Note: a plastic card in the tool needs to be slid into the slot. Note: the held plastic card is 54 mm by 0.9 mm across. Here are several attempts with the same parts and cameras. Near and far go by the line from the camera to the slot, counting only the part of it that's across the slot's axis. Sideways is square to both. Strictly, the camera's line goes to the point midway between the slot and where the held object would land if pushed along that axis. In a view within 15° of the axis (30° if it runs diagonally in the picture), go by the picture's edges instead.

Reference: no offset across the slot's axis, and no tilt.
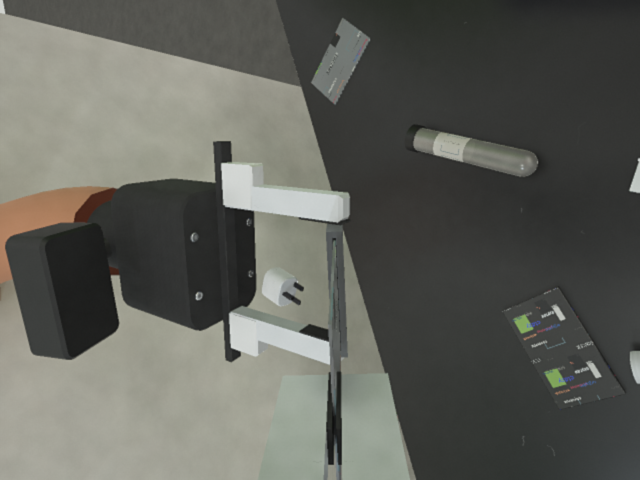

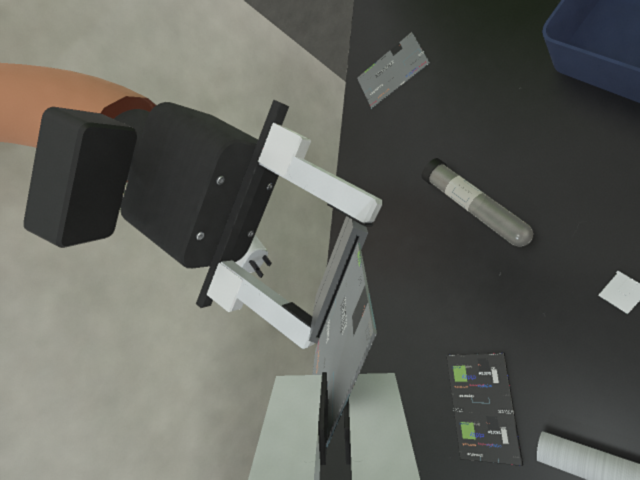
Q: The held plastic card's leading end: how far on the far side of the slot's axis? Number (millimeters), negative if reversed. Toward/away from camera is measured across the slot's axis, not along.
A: 0
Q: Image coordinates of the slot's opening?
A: (337, 288)
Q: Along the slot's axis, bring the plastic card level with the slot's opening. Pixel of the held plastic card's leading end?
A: (337, 288)
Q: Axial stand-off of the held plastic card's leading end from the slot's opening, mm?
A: 11 mm

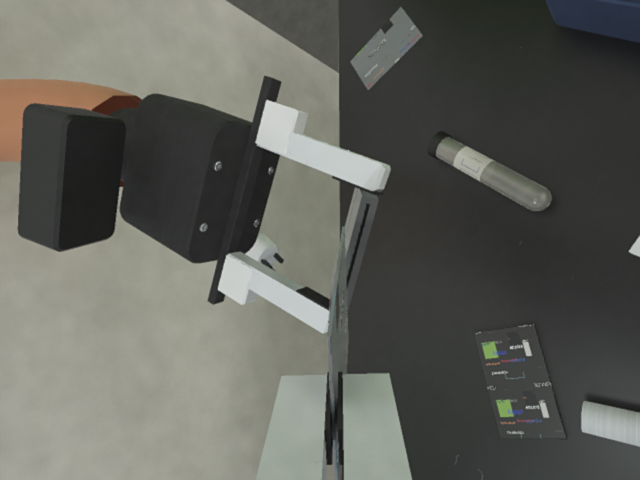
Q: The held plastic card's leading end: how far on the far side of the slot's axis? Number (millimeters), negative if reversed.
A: 9
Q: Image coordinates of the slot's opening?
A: (352, 263)
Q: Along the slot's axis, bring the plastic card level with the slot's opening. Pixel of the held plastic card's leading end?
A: (345, 282)
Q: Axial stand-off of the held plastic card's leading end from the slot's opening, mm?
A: 2 mm

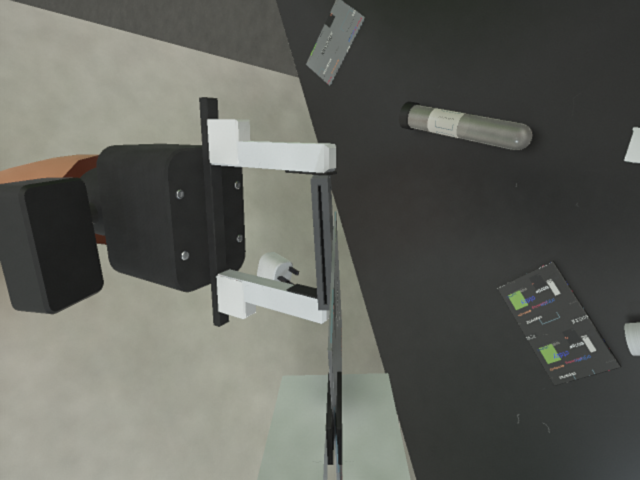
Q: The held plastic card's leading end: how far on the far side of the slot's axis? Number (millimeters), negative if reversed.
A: 8
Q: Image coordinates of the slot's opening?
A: (322, 246)
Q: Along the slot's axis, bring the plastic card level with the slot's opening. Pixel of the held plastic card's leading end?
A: (338, 265)
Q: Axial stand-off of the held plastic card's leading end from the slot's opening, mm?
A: Unclear from nearly end-on: probably 0 to 13 mm. A side view would settle it.

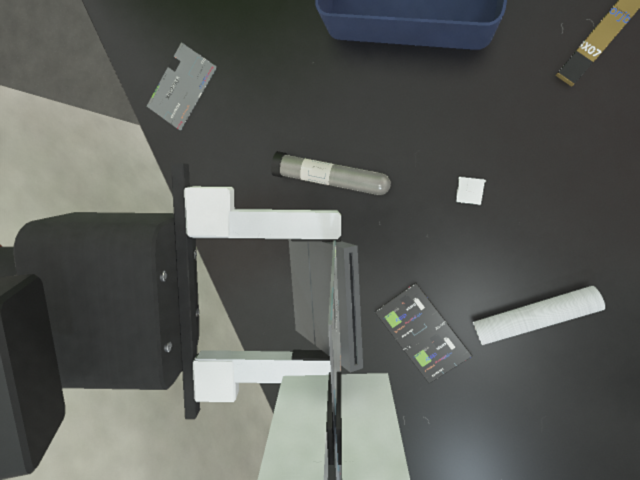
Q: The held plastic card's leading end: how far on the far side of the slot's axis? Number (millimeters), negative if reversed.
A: -13
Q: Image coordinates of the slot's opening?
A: (353, 310)
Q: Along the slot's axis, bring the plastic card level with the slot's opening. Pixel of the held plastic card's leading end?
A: (334, 297)
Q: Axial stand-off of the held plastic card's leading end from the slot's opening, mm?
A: 2 mm

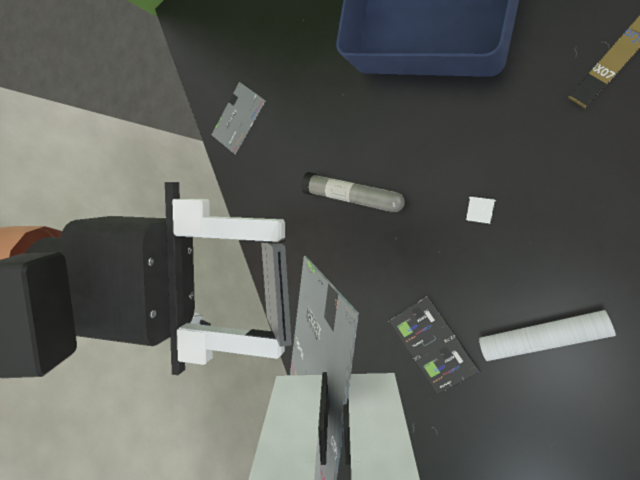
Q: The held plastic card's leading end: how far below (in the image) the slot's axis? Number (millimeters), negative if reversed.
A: -7
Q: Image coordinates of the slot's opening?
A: (282, 297)
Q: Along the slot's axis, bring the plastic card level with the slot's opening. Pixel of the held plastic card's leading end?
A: (277, 285)
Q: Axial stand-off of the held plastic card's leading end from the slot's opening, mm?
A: 62 mm
